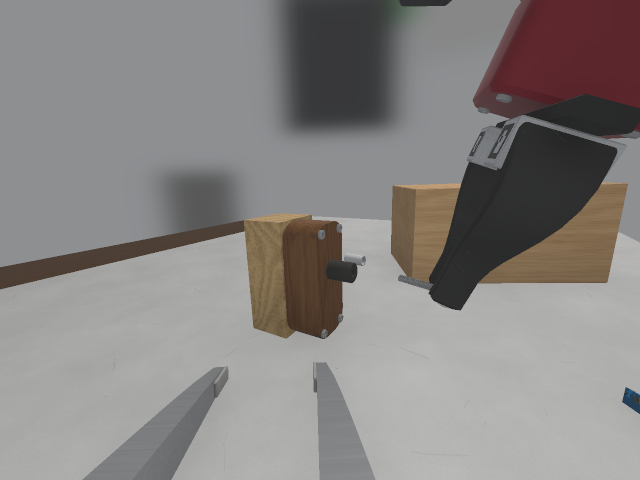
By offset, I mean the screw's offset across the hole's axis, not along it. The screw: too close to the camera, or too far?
Too far
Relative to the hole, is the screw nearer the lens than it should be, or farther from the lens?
Farther
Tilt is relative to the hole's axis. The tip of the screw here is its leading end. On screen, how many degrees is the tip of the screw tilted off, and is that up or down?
8°, up
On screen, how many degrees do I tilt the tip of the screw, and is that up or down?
8°, down
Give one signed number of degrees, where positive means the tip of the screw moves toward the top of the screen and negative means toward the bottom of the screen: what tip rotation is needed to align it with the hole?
-8
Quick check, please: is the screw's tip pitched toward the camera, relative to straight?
No
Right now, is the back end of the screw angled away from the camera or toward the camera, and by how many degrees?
Toward the camera, 13 degrees
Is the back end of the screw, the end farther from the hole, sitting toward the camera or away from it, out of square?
Toward the camera
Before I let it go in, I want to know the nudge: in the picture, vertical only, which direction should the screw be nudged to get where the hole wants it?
Down
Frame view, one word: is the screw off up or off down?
up
